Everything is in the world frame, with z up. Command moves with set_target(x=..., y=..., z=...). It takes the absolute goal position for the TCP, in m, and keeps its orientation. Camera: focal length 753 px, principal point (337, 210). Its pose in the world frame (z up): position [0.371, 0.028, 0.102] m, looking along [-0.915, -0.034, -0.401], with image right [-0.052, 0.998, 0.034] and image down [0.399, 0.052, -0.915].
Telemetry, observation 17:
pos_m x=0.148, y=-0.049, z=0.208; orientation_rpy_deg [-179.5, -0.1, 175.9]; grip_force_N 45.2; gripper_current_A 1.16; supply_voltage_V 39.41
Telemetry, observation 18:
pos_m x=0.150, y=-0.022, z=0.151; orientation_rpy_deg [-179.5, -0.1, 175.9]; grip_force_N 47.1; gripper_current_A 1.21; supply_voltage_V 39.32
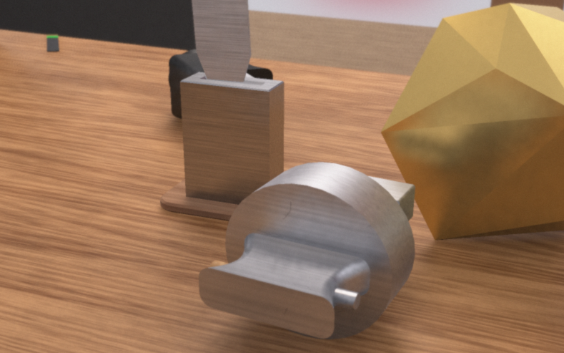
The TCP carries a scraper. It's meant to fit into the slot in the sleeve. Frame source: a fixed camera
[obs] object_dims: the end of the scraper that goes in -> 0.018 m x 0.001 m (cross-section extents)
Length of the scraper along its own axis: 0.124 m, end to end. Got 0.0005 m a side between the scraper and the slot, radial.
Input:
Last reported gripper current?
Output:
1.21 A
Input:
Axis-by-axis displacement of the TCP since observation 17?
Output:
x=0.002, y=0.027, z=-0.057
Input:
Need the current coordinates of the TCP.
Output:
x=0.150, y=-0.022, z=0.151
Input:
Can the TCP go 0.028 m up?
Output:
set_target(x=0.150, y=-0.022, z=0.179)
